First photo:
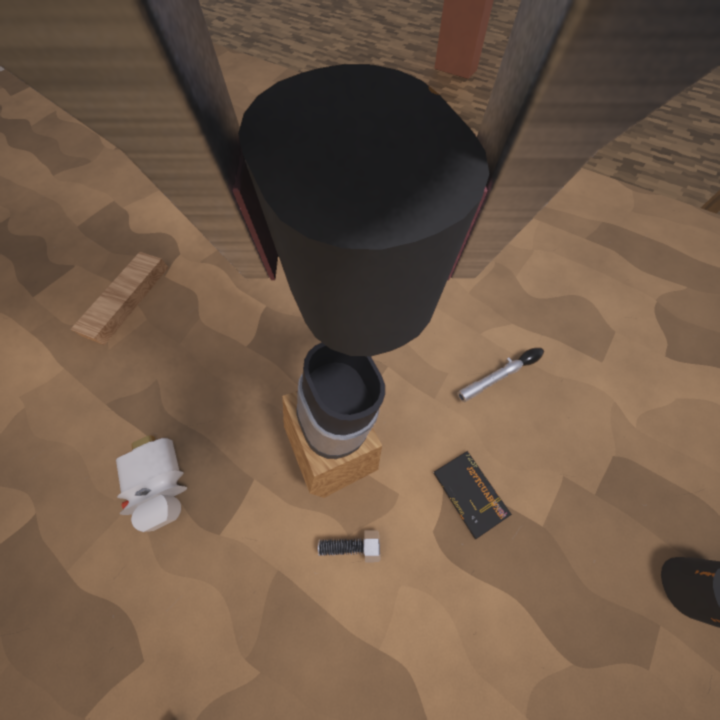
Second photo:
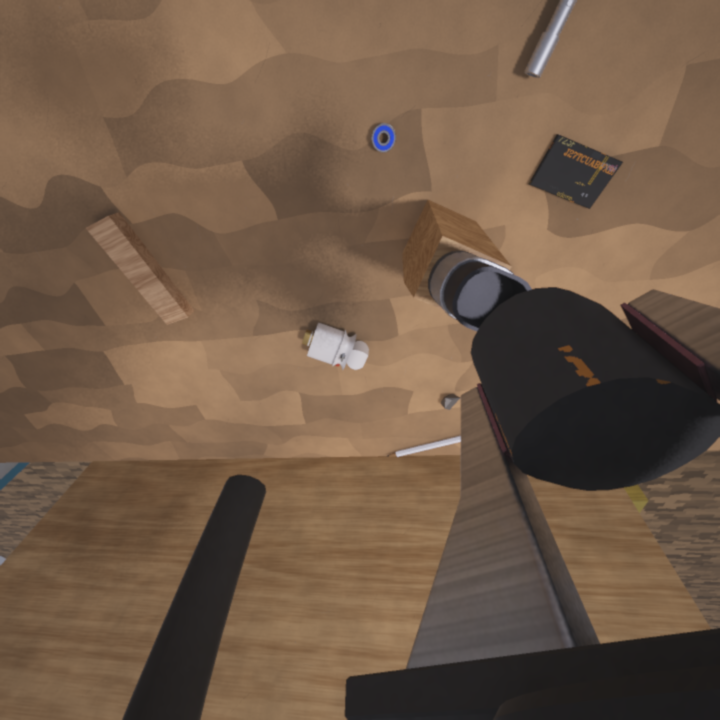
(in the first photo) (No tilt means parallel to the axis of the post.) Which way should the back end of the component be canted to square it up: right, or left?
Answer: It should be canted right.
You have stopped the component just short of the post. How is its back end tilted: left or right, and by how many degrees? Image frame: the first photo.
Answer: Left, 8°
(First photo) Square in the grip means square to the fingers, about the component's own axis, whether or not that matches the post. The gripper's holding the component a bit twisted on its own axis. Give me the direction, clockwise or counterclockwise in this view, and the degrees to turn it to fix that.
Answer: Clockwise, 25°
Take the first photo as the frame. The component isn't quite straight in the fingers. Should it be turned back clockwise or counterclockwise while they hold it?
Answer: It should be turned back clockwise, 25 degrees.
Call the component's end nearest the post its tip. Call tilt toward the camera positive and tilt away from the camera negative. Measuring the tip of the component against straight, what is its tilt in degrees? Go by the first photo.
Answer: -12°
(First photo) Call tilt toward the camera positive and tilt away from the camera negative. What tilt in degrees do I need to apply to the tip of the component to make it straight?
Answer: +12°
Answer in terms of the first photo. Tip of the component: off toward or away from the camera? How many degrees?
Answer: Away, 12°
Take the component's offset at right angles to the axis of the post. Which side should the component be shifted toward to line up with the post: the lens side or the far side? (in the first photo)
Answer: the lens side
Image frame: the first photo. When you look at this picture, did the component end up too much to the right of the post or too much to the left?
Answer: left
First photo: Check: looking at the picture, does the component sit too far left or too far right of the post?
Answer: Too far left
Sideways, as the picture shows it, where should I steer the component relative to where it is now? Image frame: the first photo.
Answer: Further right
